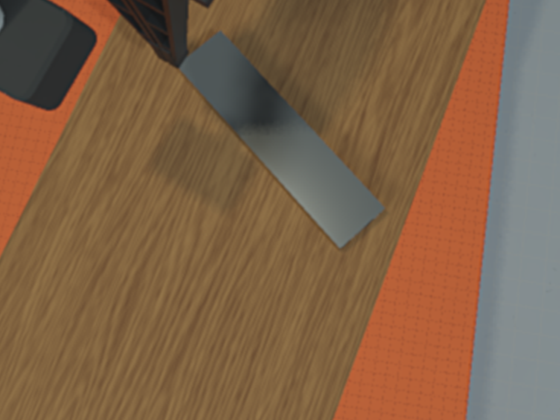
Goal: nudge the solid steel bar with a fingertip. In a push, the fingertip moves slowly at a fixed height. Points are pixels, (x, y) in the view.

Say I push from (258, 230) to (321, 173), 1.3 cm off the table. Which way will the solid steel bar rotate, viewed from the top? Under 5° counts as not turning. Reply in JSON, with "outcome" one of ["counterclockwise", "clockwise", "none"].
{"outcome": "counterclockwise"}
